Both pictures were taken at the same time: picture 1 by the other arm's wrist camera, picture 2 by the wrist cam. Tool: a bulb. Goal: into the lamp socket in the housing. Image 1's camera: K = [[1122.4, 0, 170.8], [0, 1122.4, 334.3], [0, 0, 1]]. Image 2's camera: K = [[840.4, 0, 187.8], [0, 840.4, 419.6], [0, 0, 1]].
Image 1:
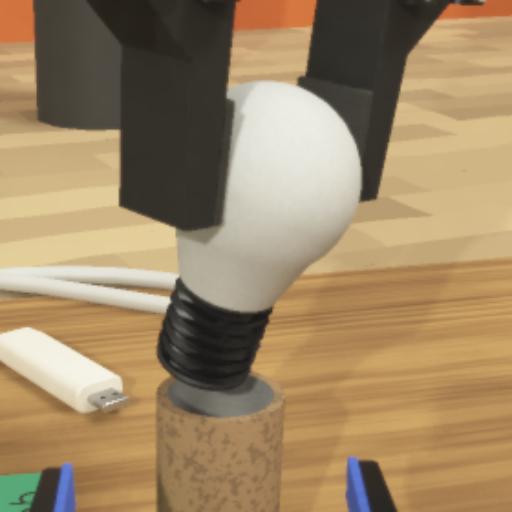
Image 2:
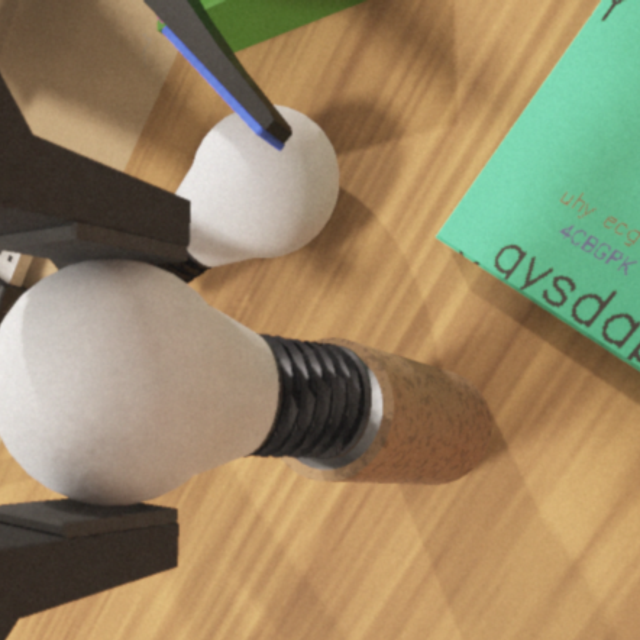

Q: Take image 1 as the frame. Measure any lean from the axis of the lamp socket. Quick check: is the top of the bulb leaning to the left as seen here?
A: No.
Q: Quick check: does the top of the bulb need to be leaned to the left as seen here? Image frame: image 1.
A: Yes.
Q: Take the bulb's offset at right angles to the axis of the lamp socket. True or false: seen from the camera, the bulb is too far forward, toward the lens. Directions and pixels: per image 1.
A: False
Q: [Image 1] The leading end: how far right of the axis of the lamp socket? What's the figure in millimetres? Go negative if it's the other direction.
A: -3.3
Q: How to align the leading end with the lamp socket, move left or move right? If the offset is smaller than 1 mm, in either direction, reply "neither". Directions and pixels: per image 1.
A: Right
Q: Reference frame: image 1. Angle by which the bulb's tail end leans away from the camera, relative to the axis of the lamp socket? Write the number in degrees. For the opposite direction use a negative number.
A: -12
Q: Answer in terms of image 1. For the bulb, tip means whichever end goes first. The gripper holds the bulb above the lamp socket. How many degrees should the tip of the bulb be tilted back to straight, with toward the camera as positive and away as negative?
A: +12°
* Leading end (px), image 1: (201, 361)
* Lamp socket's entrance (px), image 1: (220, 393)
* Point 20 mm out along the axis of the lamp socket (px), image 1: (223, 283)
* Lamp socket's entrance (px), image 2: (326, 409)
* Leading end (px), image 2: (333, 402)
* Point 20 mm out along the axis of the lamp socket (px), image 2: (251, 396)
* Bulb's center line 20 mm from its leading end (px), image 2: (220, 392)
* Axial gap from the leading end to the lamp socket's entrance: 4.8 mm
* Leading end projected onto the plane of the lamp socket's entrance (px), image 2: (349, 404)
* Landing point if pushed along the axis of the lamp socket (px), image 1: (201, 387)
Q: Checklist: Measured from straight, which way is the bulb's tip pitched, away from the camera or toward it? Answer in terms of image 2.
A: The tip is pitched 18° toward the camera.
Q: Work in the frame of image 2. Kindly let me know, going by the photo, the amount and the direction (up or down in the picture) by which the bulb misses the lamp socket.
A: Up, 1.2 mm
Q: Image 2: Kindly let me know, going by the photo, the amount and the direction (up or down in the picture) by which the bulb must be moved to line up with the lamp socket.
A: Down, 1.2 mm
